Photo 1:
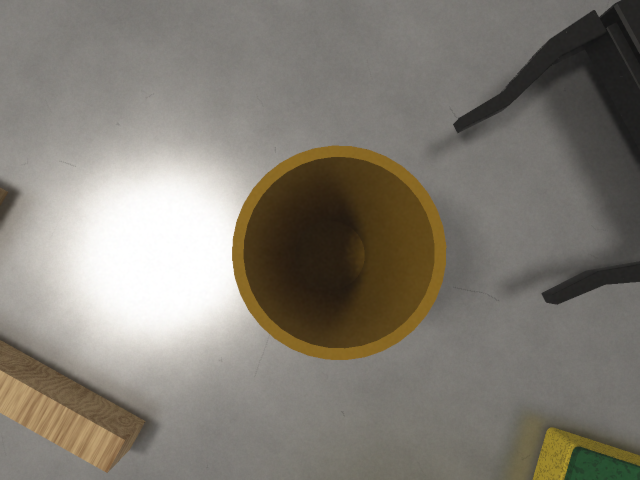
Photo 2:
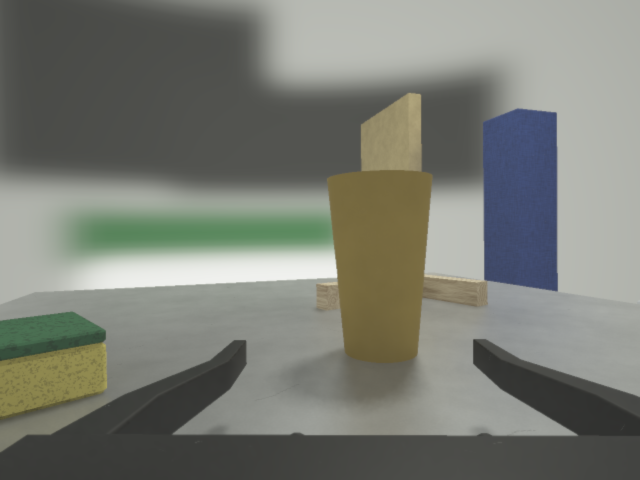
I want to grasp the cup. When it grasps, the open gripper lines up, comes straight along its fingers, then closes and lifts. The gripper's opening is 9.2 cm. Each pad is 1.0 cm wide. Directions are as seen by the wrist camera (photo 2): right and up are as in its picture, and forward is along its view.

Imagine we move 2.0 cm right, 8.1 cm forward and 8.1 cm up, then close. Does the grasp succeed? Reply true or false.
true
